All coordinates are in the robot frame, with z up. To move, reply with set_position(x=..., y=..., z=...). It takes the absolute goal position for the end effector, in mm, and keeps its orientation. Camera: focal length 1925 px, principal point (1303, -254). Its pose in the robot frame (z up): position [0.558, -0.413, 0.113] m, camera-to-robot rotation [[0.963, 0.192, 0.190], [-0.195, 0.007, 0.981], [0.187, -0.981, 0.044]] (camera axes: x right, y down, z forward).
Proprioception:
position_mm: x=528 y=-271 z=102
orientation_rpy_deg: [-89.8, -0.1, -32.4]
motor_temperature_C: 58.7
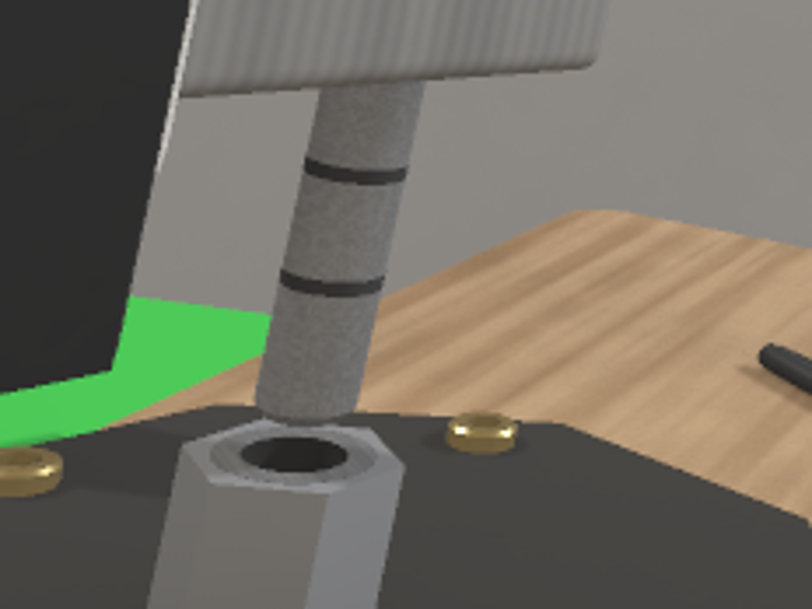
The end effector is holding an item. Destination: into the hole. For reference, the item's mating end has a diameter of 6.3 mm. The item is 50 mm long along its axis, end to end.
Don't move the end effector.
set_position(x=528, y=-271, z=102)
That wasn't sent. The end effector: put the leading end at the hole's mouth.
set_position(x=528, y=-271, z=99)
